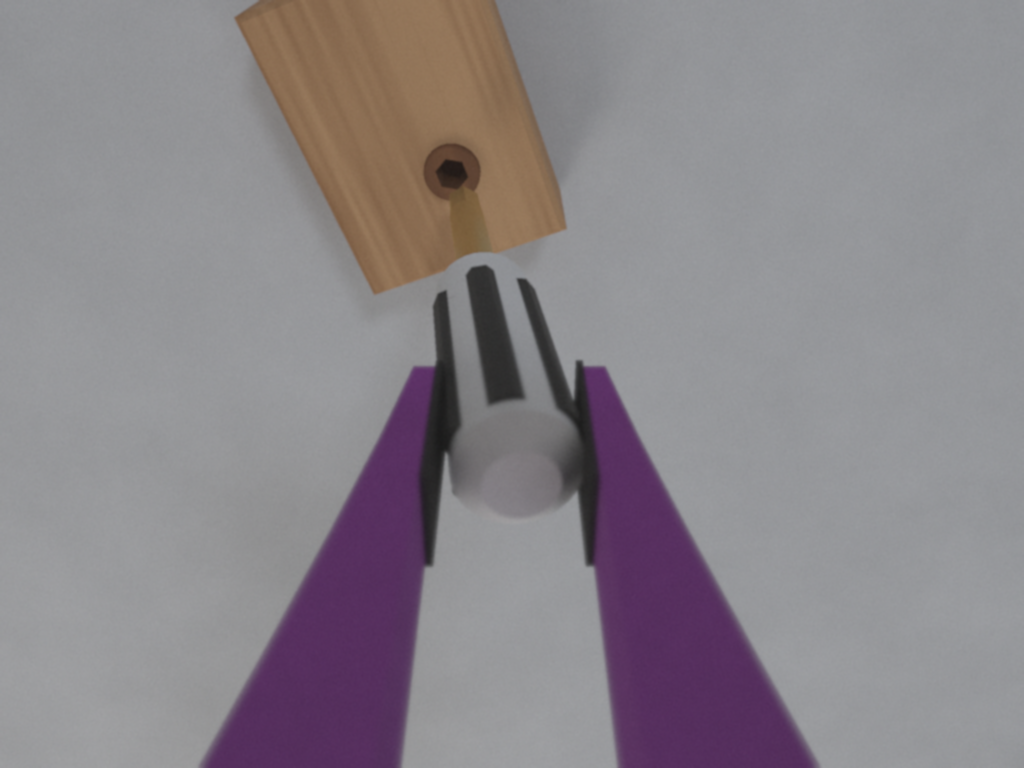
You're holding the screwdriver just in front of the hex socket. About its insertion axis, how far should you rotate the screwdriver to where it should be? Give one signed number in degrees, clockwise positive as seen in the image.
-20°

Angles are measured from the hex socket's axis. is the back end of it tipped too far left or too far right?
right

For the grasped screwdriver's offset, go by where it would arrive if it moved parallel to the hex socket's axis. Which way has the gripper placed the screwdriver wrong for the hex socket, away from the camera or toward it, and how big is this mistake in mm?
Away from the camera, 1.5 mm.

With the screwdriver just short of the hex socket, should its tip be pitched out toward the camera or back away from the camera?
Out toward the camera

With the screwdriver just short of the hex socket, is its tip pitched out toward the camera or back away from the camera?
Back away from the camera

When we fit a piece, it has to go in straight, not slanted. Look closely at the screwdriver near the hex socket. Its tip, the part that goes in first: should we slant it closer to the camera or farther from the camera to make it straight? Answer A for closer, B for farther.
A

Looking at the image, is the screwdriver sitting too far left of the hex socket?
No

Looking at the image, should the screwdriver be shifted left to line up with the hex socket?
Yes

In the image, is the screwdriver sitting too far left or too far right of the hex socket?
Right
